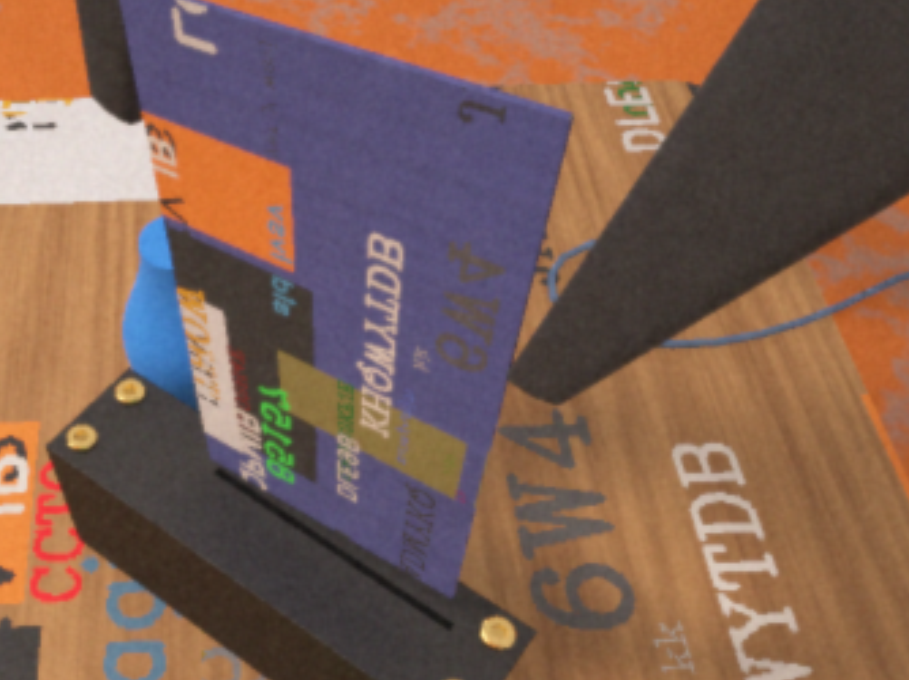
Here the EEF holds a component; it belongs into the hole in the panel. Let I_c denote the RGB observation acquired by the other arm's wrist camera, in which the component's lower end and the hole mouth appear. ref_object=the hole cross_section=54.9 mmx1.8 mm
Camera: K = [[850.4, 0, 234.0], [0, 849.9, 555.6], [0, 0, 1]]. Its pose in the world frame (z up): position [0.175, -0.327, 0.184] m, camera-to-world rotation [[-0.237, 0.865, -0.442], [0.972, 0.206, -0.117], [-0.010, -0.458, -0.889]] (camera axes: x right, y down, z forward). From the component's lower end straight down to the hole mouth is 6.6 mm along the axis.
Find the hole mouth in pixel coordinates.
[328, 545]
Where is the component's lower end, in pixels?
[324, 522]
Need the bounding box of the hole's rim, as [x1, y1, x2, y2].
[215, 468, 452, 629]
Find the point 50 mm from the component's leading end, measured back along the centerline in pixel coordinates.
[320, 315]
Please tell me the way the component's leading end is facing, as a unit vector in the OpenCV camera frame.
[0.10, 0.52, 0.85]
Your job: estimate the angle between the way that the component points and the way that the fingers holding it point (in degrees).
20 degrees
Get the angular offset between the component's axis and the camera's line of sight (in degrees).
34 degrees
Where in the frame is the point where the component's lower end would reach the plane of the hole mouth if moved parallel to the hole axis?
[321, 539]
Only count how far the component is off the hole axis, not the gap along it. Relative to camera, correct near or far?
Near
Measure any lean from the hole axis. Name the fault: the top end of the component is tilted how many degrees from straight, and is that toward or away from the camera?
3 degrees away from the camera
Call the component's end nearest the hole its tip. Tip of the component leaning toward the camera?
Yes
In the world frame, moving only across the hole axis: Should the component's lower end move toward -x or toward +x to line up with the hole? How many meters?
+x, 0.0009 m
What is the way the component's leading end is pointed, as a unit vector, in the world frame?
[0.05, 0.10, -0.99]
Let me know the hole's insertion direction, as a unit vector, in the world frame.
[0.00, 0.00, -1.00]
